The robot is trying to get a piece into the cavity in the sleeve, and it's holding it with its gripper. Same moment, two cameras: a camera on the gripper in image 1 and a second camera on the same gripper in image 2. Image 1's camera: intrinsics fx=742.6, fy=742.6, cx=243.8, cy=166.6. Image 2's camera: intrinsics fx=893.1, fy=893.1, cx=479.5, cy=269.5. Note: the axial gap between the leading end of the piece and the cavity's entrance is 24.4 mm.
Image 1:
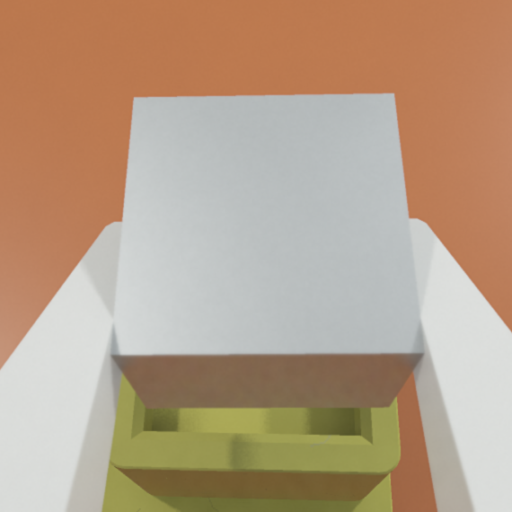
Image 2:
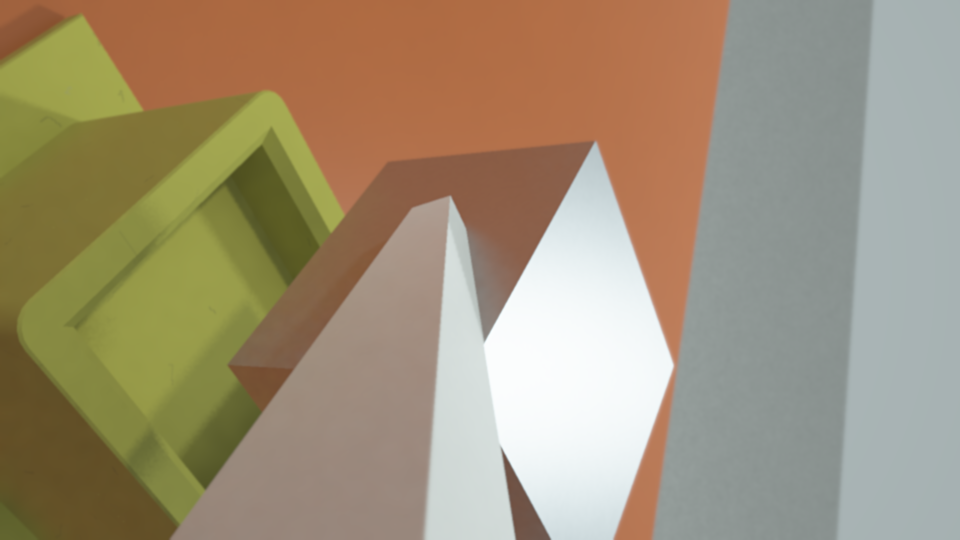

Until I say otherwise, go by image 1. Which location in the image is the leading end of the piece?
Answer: (265, 292)
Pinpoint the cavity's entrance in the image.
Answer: (253, 324)
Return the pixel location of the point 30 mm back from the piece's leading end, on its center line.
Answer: (264, 222)
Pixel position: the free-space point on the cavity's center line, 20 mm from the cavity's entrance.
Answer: (251, 291)
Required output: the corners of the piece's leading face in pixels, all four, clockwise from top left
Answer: (160, 194), (369, 191), (389, 407), (146, 408)
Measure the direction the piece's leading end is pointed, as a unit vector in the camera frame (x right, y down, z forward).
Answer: [0.03, 0.49, 0.87]
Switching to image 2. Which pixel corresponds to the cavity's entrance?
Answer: (259, 334)
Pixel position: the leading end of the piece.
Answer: (381, 360)
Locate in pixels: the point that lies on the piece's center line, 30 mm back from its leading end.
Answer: (566, 369)
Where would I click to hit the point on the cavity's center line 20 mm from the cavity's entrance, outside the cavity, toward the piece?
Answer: (356, 337)
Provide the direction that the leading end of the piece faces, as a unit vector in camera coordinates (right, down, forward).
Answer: [-0.85, 0.02, 0.53]
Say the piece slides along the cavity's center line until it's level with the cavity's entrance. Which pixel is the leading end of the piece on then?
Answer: (261, 354)
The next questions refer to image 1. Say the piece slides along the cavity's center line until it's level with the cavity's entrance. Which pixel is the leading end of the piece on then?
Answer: (266, 332)
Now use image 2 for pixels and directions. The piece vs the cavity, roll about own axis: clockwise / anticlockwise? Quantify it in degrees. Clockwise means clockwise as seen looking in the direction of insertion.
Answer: Anticlockwise, 1°
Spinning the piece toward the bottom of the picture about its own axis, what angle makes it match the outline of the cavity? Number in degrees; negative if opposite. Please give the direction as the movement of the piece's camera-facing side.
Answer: -1
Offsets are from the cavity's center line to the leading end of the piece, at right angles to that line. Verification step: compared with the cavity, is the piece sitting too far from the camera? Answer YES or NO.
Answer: YES
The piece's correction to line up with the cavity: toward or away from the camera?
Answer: Toward
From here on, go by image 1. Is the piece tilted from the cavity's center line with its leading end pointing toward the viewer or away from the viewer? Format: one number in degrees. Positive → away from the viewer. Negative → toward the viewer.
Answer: 0
